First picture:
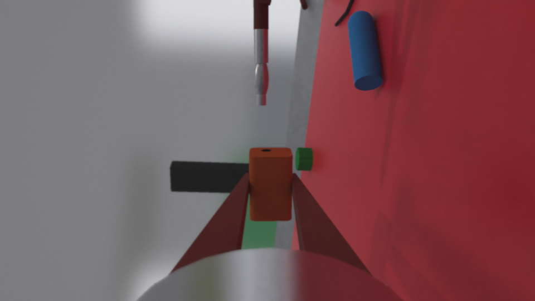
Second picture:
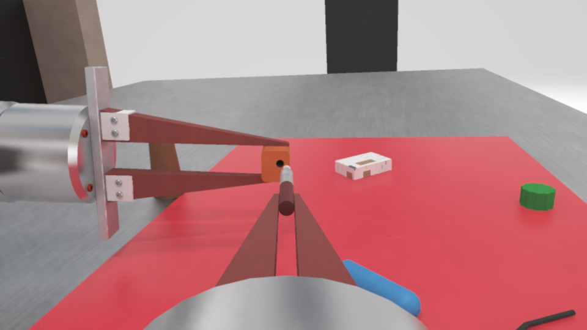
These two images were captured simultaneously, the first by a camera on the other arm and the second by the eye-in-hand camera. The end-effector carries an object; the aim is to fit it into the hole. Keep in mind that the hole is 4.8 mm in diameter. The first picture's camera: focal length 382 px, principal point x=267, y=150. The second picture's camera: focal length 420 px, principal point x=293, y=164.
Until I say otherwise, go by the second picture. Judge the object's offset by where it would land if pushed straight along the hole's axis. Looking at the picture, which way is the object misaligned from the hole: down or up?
Up
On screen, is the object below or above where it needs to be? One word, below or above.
above
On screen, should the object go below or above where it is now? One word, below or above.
below
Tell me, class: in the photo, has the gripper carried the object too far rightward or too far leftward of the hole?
It has carried it too far rightward.
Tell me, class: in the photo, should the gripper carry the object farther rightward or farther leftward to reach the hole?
It should carry it farther leftward.
